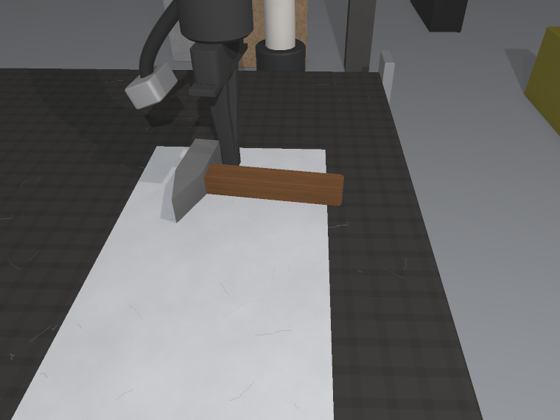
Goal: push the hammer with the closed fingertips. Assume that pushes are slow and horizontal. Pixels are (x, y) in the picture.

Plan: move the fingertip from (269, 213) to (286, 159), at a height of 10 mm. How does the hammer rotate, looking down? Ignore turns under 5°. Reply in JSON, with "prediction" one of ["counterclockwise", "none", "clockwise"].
{"prediction": "counterclockwise"}
